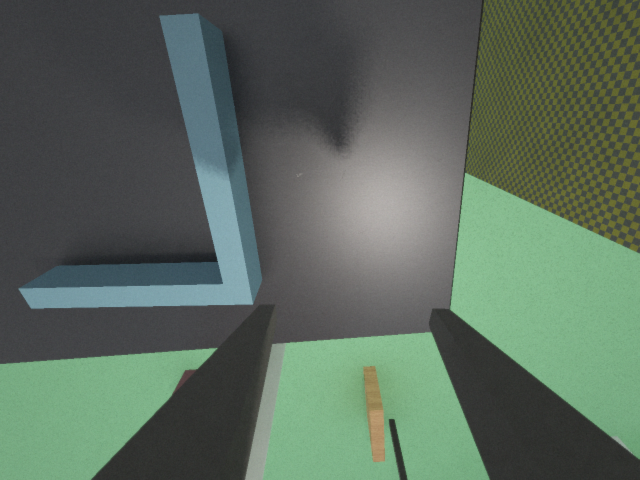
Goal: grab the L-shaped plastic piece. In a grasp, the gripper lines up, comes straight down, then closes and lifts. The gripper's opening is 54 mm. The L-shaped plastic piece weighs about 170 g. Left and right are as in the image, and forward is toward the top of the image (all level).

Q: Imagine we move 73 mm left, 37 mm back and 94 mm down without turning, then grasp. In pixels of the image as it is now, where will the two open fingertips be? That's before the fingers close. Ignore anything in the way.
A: (202, 262) and (275, 264)

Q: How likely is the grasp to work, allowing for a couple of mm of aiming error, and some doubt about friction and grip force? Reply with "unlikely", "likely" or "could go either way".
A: likely
